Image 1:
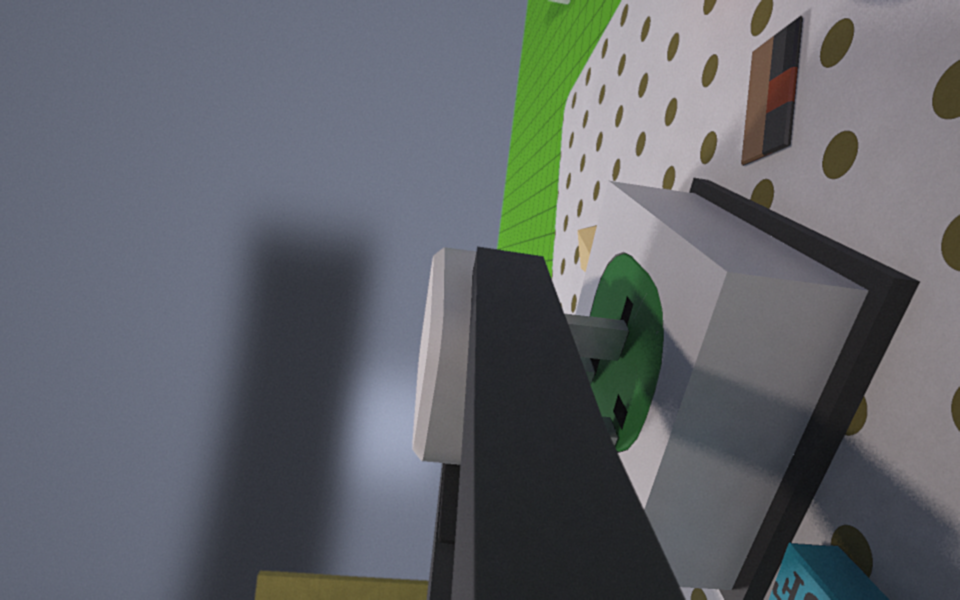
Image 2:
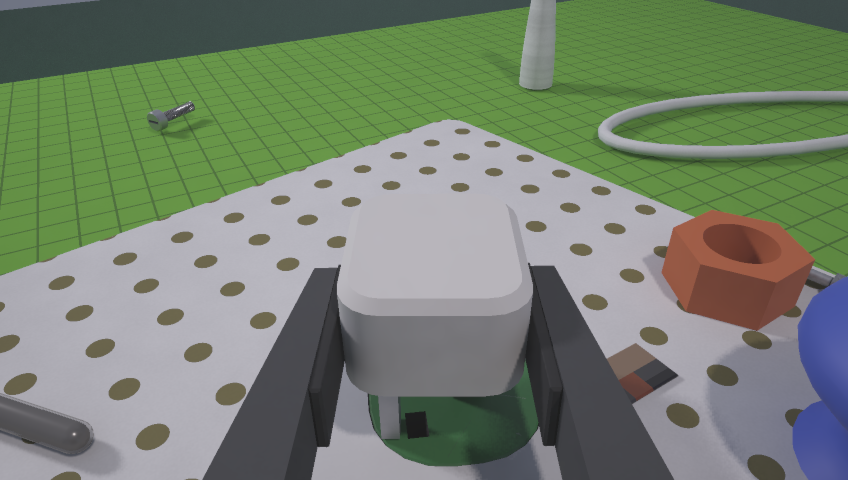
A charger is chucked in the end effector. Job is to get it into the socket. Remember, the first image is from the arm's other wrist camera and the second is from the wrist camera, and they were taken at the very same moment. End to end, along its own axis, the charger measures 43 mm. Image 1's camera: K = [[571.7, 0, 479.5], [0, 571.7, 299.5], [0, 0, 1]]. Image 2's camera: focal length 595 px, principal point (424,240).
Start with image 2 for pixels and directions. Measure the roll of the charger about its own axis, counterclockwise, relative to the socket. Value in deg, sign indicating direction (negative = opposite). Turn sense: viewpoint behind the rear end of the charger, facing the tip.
-8
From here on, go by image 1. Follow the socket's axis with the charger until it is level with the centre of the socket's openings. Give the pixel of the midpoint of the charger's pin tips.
(613,368)
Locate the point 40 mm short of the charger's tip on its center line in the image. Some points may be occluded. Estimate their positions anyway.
(435,349)
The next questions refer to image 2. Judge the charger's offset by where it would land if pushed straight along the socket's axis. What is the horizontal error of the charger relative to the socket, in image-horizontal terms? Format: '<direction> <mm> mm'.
left 4.0 mm
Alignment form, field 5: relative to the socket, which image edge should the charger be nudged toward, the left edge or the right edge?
Right edge
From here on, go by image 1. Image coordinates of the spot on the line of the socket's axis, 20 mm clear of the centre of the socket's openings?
(529,338)
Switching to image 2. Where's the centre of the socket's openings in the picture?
(451,383)
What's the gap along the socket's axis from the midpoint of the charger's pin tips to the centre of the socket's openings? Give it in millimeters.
0.1 mm
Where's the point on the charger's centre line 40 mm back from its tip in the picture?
(434,250)
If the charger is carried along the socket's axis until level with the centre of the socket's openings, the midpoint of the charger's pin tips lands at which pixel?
(434,390)
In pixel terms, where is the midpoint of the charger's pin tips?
(434,390)
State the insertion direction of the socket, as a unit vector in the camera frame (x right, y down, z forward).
[0.01, 0.83, 0.56]
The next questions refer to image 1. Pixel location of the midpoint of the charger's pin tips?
(613,368)
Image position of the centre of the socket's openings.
(616,347)
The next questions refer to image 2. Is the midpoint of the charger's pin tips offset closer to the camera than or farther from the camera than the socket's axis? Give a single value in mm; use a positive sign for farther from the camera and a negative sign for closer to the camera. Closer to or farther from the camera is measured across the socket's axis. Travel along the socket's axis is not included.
-2.4
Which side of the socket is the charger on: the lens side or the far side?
the lens side
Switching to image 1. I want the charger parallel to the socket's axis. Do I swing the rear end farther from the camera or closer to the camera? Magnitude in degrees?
0°
